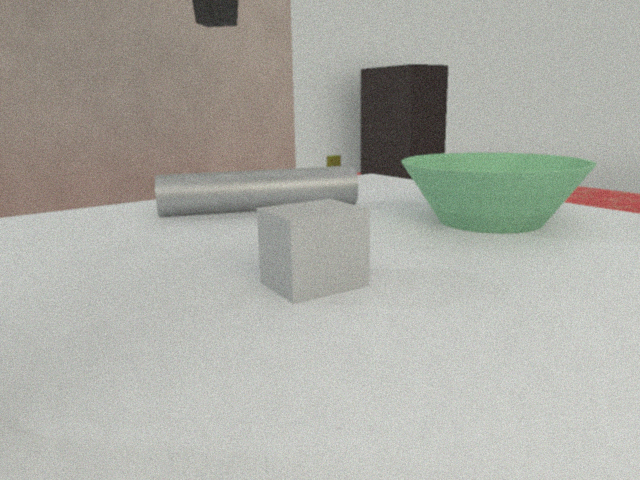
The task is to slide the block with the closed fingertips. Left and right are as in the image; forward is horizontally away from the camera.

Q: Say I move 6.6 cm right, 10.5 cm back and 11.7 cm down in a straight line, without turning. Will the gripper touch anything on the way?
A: Yes
